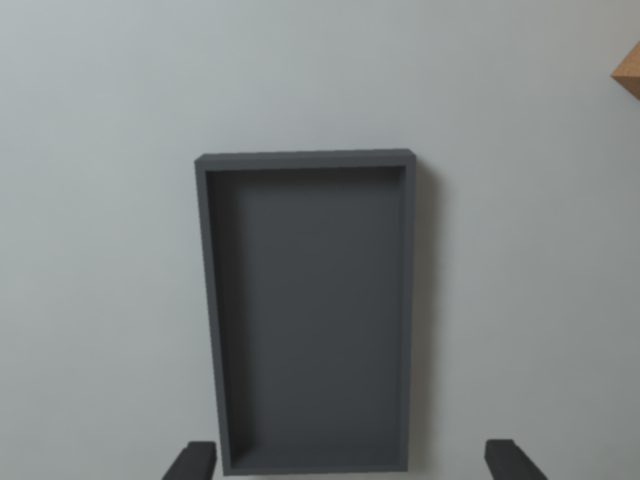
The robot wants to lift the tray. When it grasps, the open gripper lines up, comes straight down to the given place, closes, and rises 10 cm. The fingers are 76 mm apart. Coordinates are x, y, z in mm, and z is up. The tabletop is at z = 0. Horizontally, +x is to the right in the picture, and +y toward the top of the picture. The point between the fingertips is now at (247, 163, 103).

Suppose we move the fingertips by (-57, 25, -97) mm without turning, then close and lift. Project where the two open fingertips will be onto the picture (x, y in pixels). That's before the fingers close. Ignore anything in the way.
(123, 257) and (296, 256)

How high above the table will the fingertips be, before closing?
6 mm

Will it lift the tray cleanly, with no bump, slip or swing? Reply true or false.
true

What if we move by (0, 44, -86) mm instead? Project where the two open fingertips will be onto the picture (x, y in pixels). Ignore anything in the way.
(247, 222) and (433, 221)

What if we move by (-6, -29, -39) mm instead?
(222, 446) and (429, 445)
